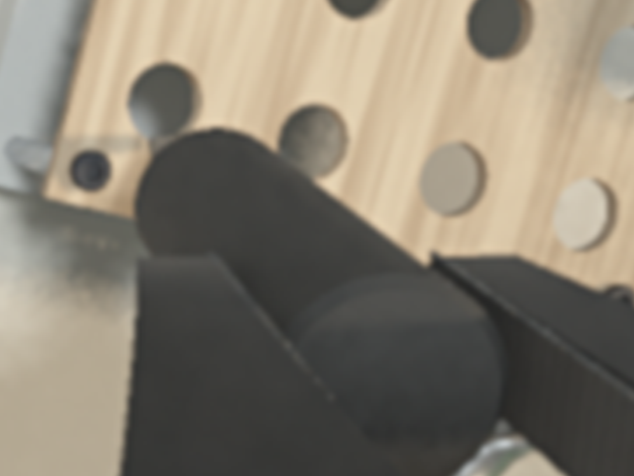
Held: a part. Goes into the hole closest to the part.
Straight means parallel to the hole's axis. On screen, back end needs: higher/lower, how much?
Higher, 8°
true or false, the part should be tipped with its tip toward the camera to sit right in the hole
true
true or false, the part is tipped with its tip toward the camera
false
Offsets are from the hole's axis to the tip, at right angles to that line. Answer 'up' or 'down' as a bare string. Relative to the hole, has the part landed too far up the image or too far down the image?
down
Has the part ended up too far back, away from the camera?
No
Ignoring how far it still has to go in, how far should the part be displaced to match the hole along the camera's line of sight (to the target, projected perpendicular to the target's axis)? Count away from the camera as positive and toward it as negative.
+1.2 mm
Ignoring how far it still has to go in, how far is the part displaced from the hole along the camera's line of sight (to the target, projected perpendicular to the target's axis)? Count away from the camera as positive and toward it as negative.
-1.2 mm
